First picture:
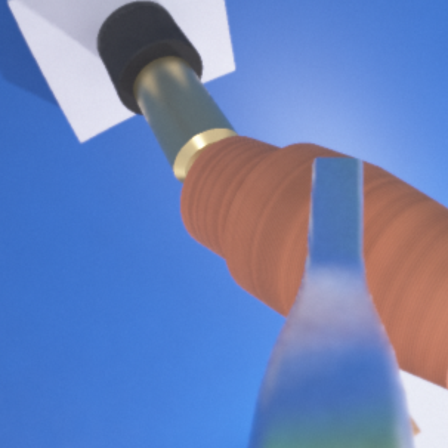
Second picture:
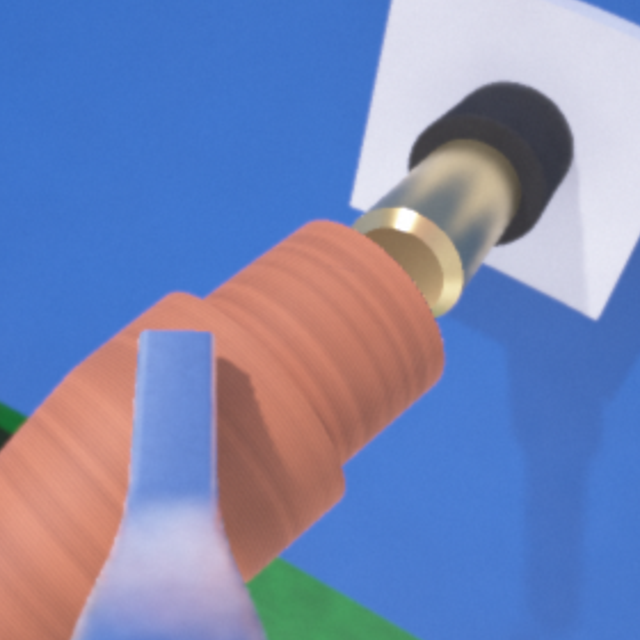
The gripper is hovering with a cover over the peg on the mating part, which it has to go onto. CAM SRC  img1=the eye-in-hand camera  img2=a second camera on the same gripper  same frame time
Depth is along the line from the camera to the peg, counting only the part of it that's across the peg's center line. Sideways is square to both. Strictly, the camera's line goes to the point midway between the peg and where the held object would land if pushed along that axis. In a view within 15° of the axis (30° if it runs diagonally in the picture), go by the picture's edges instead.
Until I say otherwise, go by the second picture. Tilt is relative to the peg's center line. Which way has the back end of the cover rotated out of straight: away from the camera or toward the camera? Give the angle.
Away from the camera, 24°
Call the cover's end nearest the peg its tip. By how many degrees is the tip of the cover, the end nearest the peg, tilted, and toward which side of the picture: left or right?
10° to the right
